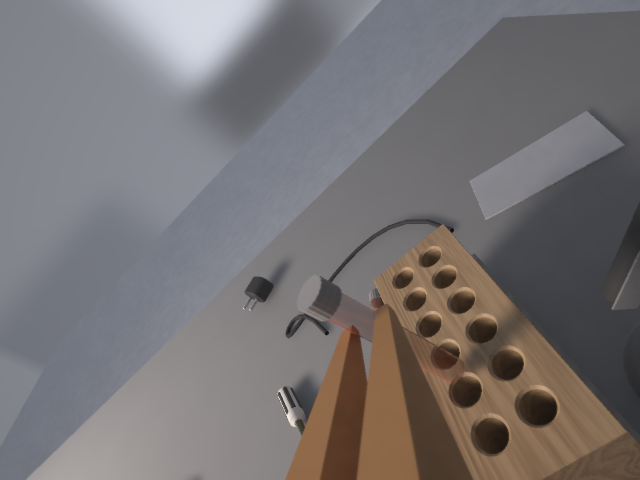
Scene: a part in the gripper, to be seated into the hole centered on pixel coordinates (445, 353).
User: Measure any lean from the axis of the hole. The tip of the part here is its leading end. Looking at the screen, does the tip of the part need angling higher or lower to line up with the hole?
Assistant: Lower

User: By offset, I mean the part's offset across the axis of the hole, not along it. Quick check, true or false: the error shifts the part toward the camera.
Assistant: True

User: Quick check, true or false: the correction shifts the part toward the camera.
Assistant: False

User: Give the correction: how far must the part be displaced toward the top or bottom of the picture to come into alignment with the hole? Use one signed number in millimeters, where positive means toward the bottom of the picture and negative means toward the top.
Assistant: -3.1 mm

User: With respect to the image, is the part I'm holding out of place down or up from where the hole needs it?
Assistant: down

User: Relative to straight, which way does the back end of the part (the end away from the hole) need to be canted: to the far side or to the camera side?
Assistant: Camera side

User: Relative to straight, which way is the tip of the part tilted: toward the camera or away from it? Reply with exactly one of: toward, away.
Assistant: toward

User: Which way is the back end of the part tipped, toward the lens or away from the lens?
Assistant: Away from the lens
